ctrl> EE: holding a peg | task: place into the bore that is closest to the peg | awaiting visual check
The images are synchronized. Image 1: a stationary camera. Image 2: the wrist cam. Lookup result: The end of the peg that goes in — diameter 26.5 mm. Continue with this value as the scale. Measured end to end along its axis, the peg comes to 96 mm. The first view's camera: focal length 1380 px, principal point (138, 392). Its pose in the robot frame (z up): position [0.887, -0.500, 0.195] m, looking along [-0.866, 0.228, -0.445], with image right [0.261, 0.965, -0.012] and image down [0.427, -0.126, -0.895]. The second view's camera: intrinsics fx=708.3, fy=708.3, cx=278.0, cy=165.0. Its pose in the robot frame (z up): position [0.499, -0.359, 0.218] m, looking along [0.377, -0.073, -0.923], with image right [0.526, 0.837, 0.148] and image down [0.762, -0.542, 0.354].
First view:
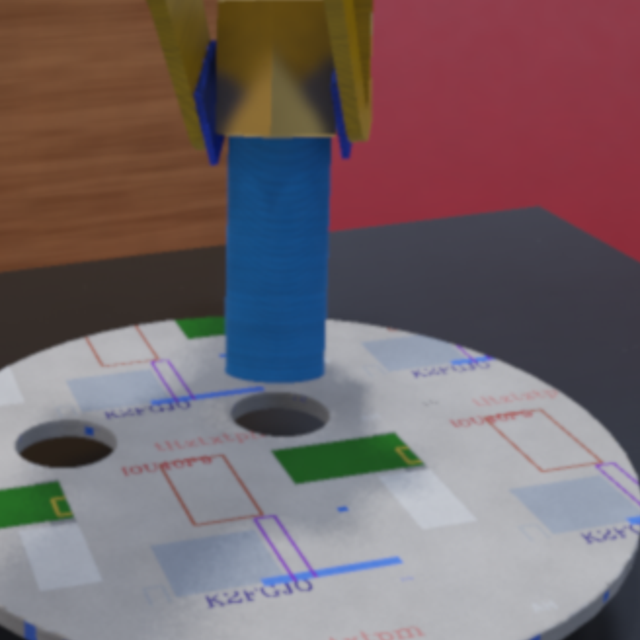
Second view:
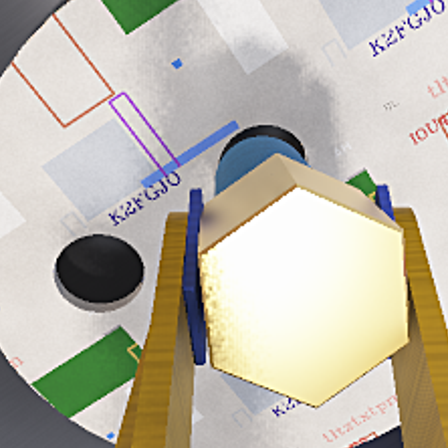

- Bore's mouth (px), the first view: (280, 413)
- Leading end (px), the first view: (274, 371)
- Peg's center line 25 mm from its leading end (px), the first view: (276, 279)
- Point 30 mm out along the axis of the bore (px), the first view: (283, 311)
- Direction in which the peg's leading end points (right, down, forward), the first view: [0.00, 0.97, 0.24]
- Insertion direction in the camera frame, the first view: [0.01, 0.90, 0.45]
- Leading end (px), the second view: (262, 183)
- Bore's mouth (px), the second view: (263, 168)
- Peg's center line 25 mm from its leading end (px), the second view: (269, 201)
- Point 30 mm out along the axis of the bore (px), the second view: (278, 209)
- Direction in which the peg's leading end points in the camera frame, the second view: [-0.09, -0.15, 0.98]
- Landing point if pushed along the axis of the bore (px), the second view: (256, 167)
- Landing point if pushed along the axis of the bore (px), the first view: (273, 412)
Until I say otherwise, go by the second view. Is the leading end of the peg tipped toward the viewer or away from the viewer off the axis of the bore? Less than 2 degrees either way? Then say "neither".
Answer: Away
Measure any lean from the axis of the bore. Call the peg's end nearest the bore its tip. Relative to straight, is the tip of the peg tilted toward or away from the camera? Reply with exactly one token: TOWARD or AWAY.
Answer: AWAY
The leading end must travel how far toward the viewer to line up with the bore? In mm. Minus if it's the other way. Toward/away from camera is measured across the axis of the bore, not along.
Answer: -0.8
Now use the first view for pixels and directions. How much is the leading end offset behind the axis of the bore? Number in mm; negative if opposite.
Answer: 0.6
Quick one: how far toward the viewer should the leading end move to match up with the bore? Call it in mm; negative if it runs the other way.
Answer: 0.6
